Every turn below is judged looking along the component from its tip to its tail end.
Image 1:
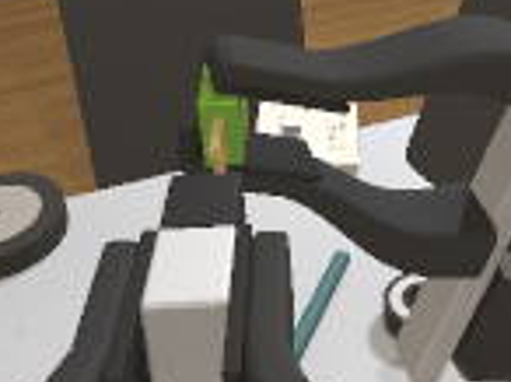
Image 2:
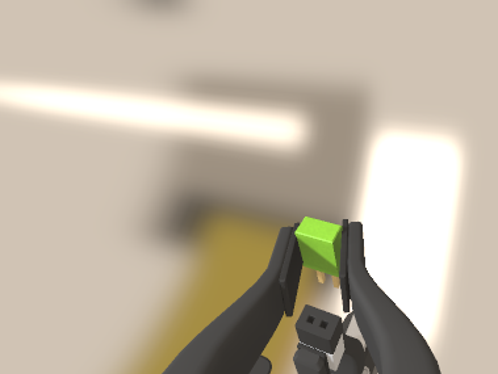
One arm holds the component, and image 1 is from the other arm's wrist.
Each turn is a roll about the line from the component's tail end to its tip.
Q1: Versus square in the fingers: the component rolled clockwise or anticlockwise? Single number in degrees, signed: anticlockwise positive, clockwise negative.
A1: +23

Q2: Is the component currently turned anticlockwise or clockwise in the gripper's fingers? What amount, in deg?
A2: Anticlockwise, 23°
